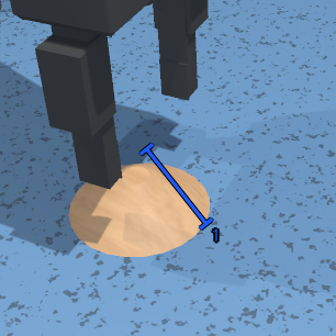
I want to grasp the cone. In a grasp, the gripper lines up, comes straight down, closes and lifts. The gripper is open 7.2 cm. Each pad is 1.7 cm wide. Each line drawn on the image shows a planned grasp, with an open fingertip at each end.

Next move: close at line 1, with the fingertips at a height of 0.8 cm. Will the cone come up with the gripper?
No.
